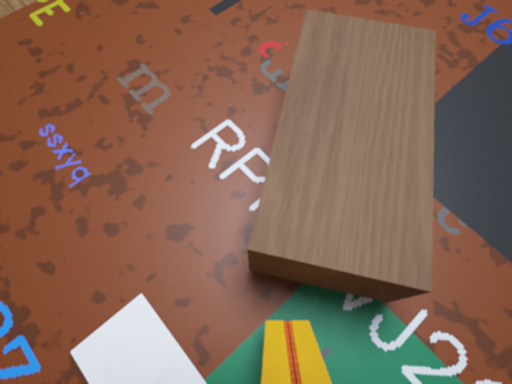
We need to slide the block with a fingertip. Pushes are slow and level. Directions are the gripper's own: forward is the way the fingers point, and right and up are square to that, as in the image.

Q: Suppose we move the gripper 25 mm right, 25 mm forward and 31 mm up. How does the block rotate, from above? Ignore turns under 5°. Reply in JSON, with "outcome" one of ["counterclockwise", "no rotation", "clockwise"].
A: {"outcome": "counterclockwise"}

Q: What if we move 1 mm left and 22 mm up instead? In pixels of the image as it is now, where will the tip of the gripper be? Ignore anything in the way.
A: (286, 271)

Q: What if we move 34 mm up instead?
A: (290, 231)
